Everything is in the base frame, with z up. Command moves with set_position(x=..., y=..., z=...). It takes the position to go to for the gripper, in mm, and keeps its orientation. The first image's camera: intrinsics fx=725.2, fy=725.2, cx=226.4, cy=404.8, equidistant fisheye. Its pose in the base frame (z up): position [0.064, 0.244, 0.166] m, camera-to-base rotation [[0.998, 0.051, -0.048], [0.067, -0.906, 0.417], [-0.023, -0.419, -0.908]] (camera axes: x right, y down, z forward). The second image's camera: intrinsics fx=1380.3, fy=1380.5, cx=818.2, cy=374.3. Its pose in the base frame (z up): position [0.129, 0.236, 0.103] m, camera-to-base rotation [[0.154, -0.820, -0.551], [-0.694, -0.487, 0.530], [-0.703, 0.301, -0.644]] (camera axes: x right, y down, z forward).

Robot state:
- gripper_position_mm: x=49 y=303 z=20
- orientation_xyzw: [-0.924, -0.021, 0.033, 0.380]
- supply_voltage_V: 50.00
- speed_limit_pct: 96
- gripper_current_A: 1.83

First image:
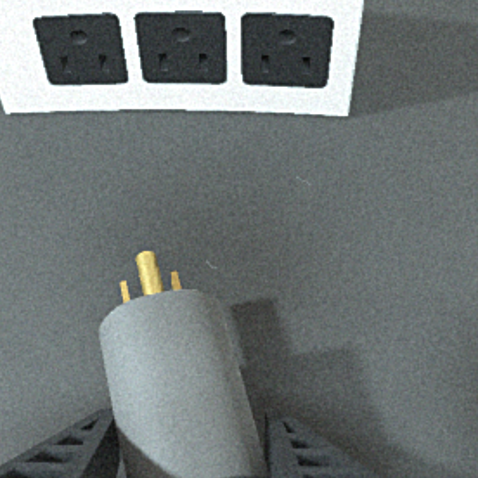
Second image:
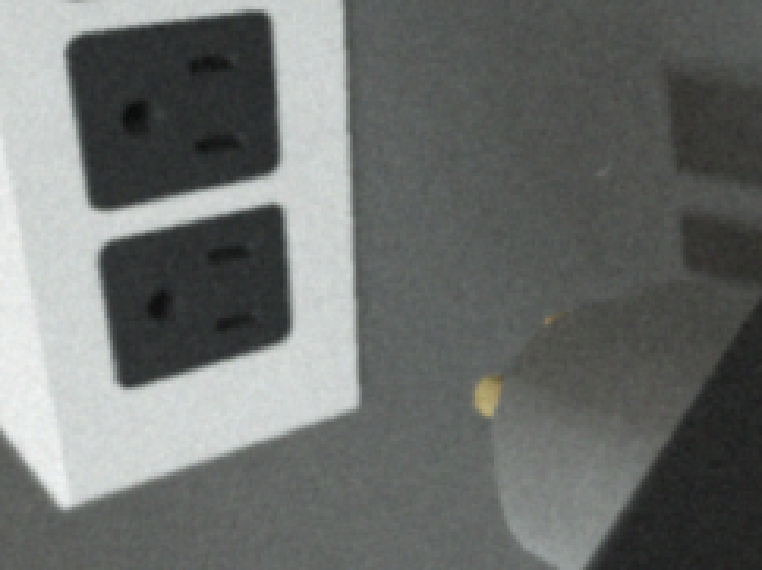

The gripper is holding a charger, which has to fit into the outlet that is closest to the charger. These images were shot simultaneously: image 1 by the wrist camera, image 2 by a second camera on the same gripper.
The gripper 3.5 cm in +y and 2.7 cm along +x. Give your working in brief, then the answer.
Now at x=49 y=303 z=20
Move by x=27 y=35 z=0
x: 49 + 27 = 76
y: 303 + 35 = 338
z: 20 + 0 = 20
Answer: set_position(x=76, y=338, z=20)

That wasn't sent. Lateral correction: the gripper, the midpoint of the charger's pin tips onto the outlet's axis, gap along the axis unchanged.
set_position(x=49, y=303, z=24)
